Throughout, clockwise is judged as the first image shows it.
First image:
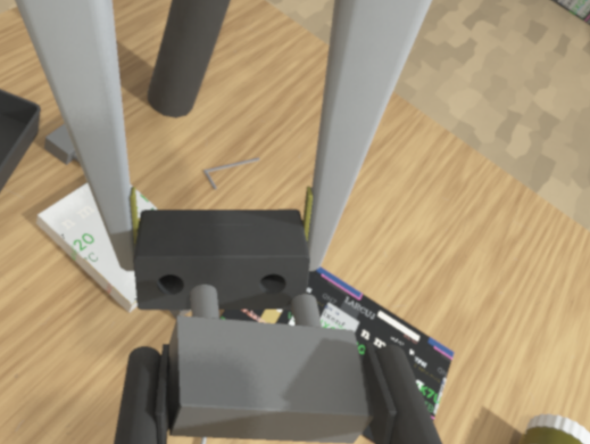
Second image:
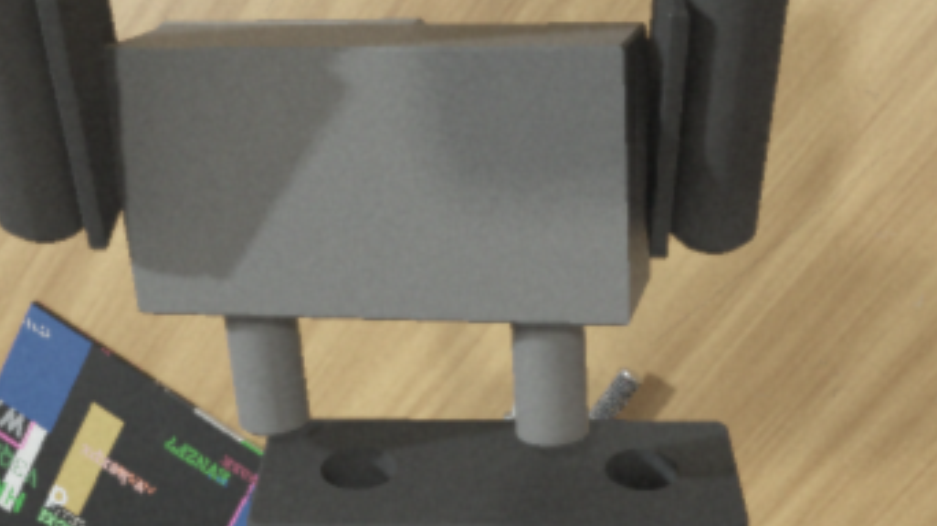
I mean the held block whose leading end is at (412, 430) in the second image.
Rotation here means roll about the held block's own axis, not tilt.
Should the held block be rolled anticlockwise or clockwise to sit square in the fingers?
Anticlockwise

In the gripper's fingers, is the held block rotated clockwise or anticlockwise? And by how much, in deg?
Clockwise, 13.0°

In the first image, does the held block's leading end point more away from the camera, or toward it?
Away
